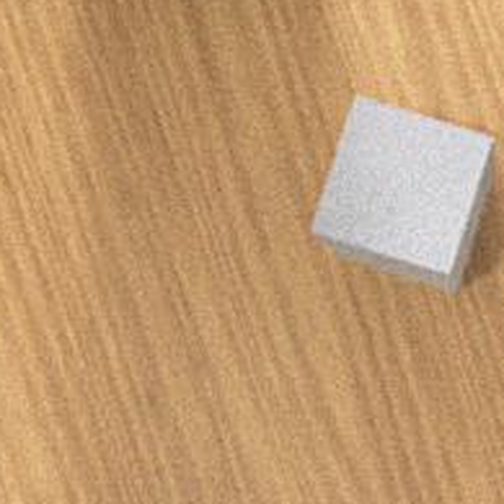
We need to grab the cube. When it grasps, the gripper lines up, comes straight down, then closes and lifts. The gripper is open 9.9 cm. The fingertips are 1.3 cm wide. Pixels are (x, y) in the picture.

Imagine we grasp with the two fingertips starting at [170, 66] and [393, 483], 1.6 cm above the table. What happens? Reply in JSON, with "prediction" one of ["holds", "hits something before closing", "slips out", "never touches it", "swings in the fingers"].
{"prediction": "never touches it"}
